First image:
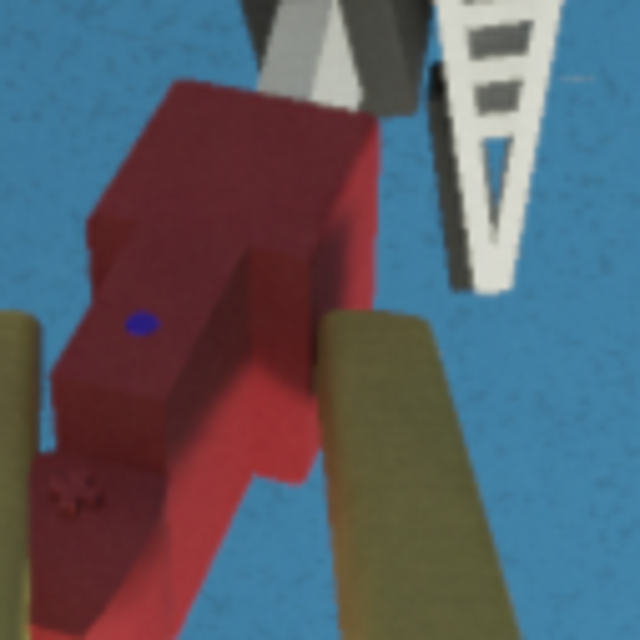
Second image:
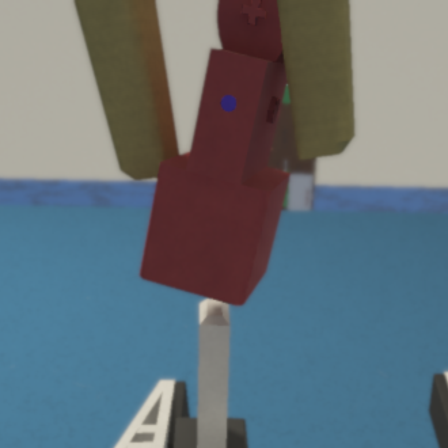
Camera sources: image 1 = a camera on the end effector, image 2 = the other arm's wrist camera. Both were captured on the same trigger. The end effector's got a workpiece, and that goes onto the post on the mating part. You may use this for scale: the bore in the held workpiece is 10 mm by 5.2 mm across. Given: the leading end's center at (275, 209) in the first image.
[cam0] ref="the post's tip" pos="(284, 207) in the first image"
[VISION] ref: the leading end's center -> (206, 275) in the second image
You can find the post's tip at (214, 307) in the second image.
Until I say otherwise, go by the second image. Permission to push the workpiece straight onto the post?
Not yet. Tilt the workpiece's rear end 10.7° left, pivoting on its leading end. Roll it 14.2° counterclockwise, as seen from its rear end. Shift the workpiece 1.2 mm right and 4.2 mm farther from the camera. Then guide it straight on.

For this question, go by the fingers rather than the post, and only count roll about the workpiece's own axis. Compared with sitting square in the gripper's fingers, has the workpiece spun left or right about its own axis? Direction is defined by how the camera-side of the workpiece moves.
Right
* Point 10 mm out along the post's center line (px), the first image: (264, 294)
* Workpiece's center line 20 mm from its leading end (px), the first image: (172, 404)
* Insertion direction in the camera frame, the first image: [0.20, -0.61, 0.76]
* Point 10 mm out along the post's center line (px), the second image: (216, 241)
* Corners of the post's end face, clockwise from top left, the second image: (207, 298), (221, 299), (222, 315), (207, 315)
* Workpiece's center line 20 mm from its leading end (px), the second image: (238, 131)
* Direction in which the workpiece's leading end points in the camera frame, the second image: [-0.22, 0.91, 0.35]
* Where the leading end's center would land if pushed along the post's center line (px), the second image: (205, 317)
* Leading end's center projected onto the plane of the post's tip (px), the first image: (287, 156)
